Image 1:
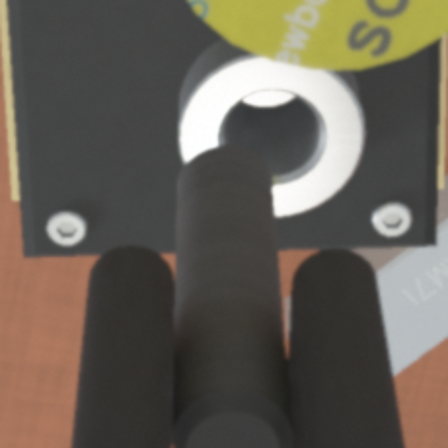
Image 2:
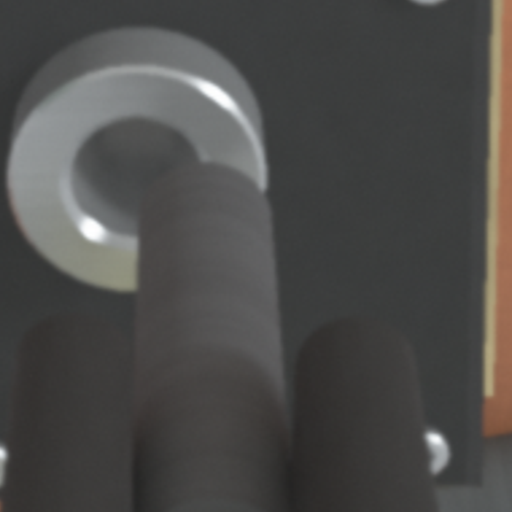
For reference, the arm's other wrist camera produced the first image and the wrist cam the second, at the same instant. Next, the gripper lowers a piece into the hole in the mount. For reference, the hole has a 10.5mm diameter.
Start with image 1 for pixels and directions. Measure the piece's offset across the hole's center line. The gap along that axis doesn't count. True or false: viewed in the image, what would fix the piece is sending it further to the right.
True
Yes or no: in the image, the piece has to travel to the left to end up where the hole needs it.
No
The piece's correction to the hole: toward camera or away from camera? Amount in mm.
Toward camera, 1.0 mm.
